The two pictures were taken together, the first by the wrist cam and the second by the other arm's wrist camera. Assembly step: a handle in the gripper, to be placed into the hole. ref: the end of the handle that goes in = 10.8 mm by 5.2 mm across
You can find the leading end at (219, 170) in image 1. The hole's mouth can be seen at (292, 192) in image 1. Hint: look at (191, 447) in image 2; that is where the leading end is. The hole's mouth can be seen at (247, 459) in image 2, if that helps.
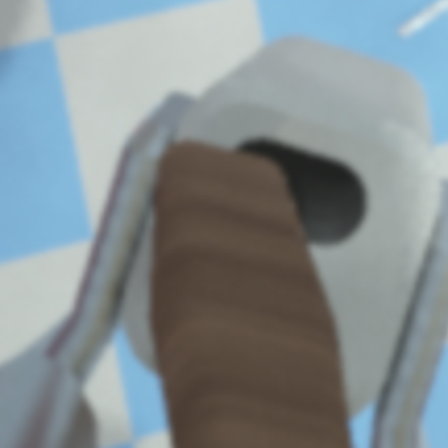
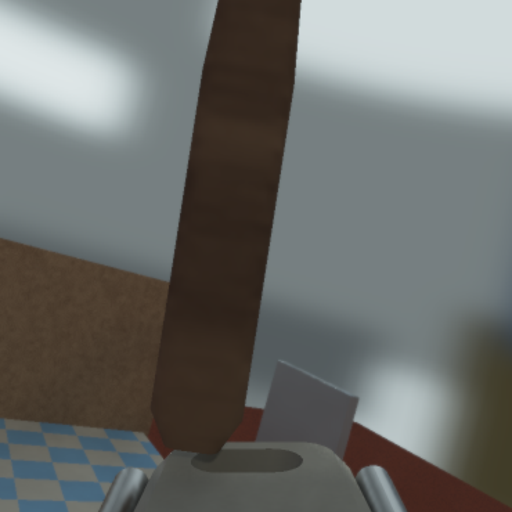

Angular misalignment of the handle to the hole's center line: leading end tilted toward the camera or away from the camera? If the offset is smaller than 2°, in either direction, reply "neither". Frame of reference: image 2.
neither
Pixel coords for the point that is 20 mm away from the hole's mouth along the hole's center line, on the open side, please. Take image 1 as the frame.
(273, 237)
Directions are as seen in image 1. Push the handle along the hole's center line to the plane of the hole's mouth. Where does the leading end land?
(221, 168)
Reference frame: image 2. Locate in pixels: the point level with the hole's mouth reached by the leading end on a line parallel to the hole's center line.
(191, 460)
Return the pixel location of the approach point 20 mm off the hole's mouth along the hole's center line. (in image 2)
(246, 287)
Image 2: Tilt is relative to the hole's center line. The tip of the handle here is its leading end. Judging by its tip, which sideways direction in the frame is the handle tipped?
Left
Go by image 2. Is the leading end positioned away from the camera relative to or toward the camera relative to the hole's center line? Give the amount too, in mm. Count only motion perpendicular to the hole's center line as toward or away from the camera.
0.5 mm away
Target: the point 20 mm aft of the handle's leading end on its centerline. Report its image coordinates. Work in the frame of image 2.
(217, 277)
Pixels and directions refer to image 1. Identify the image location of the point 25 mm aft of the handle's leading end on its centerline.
(230, 244)
